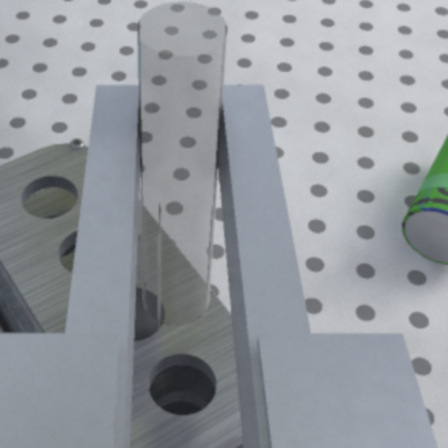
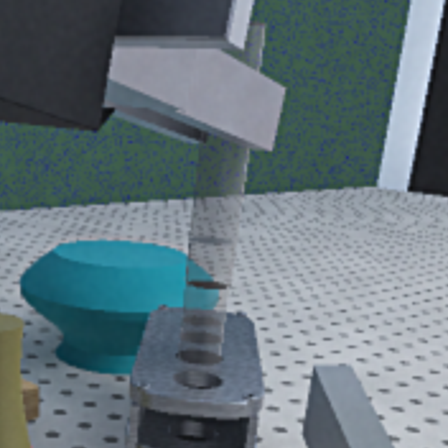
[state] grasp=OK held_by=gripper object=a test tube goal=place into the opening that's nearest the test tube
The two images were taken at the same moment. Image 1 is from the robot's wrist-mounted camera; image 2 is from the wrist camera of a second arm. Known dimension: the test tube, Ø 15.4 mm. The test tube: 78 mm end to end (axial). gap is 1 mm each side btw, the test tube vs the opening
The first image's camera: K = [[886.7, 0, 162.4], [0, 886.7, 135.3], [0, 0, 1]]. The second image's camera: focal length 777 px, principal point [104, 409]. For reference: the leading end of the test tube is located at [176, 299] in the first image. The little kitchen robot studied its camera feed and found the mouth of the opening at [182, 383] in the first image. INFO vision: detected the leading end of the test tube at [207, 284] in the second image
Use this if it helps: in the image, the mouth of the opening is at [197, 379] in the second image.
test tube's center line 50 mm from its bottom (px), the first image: [179, 144]
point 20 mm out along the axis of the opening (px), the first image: [183, 340]
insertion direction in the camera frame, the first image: [0.00, 0.71, 0.70]
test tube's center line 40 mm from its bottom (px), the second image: [223, 157]
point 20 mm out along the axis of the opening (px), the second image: [203, 323]
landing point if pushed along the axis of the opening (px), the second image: [198, 376]
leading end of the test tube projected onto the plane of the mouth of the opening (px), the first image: [174, 372]
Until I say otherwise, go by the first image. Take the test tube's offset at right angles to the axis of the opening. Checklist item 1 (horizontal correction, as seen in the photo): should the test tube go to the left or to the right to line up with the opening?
Right
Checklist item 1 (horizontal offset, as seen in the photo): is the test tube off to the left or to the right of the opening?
Left
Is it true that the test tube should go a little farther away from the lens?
No
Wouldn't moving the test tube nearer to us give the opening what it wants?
Yes
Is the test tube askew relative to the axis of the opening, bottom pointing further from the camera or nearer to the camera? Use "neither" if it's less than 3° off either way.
neither
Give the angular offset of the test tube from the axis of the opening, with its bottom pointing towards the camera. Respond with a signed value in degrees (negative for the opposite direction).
+1.1
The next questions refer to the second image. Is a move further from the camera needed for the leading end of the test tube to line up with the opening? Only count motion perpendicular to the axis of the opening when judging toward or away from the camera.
no
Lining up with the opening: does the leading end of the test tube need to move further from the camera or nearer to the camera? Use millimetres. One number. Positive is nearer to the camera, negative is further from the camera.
+3.7
